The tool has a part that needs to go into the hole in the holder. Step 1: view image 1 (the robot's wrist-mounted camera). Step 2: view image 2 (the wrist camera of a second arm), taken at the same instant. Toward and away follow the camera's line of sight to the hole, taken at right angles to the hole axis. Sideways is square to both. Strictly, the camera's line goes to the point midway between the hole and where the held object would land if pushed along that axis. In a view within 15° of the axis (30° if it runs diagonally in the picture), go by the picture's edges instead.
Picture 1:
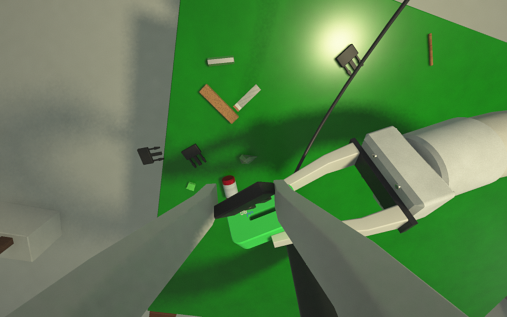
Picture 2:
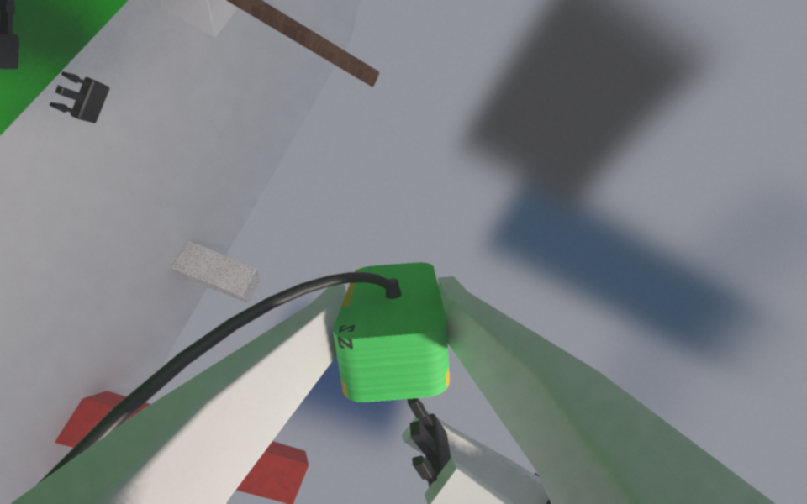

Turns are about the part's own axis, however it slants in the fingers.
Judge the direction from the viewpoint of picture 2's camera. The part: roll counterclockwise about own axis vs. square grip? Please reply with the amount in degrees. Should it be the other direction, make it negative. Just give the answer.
-22
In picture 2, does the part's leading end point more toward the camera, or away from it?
toward
